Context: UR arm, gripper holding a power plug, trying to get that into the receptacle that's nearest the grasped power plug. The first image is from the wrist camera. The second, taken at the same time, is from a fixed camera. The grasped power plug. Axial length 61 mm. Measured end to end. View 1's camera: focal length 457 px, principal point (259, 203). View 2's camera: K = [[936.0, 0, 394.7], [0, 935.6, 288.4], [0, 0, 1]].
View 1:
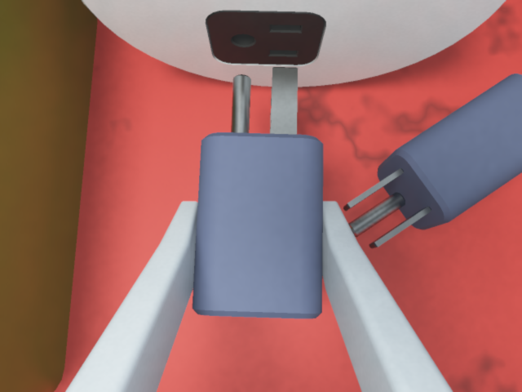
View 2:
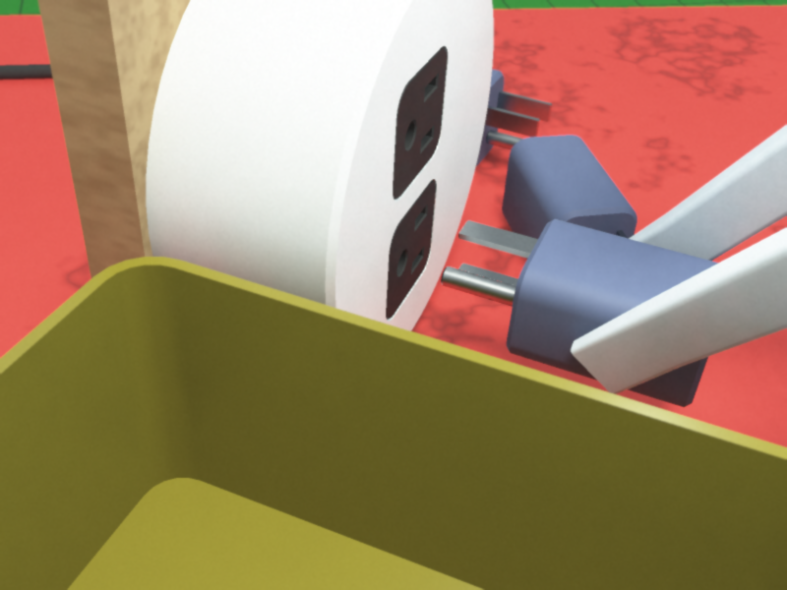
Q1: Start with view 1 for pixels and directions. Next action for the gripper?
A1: It's lined up and straight, so push it straight in.
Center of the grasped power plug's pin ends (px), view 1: (264, 78)
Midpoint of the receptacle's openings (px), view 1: (265, 41)
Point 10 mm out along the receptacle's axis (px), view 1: (264, 76)
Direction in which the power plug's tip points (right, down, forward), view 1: [0.03, -0.99, 0.16]
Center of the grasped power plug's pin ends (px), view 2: (452, 261)
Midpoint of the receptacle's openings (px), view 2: (411, 249)
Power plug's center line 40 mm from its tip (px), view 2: (618, 310)
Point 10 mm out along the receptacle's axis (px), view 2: (450, 260)
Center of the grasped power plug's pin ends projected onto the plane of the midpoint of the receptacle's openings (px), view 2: (411, 250)
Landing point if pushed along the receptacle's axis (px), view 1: (265, 41)
